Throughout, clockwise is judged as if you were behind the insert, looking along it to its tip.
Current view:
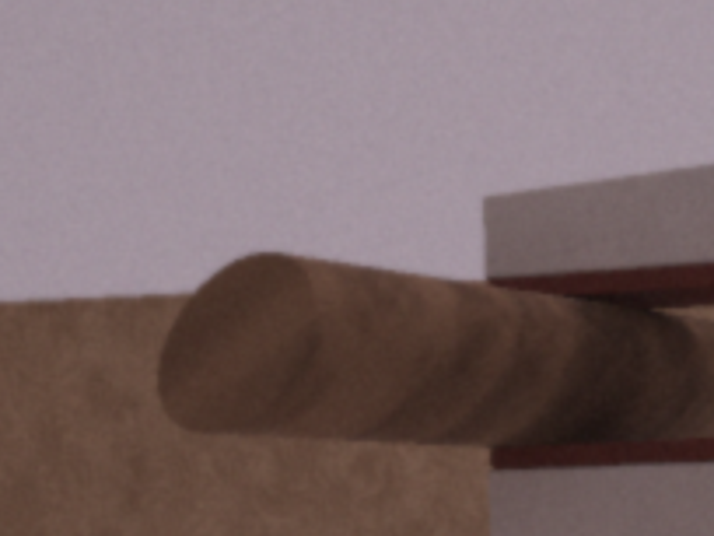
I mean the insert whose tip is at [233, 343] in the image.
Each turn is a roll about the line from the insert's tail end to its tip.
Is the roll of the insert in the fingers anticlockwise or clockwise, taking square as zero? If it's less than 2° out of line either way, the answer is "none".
Clockwise
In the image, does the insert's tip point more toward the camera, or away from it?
Toward
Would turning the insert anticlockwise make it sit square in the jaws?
Yes
